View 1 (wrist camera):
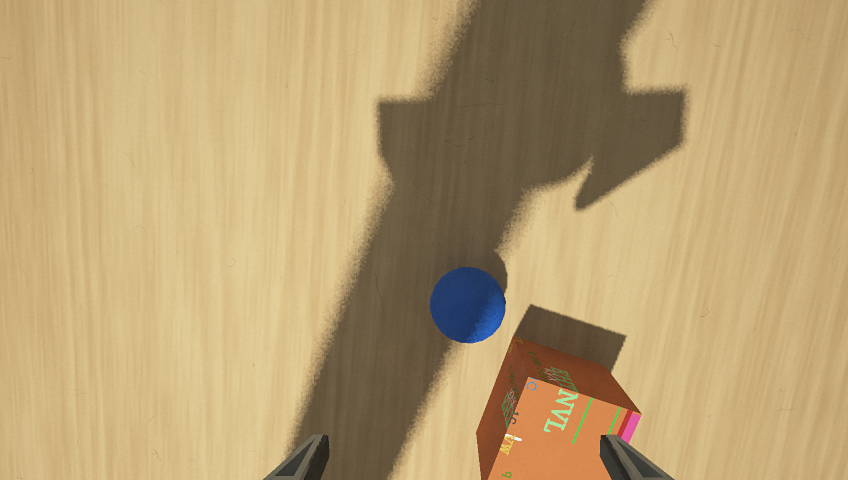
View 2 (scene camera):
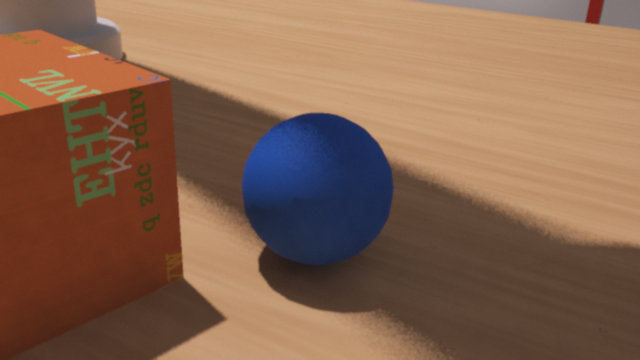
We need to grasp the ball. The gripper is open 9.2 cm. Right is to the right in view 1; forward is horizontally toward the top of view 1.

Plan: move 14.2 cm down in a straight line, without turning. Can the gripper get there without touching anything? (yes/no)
yes
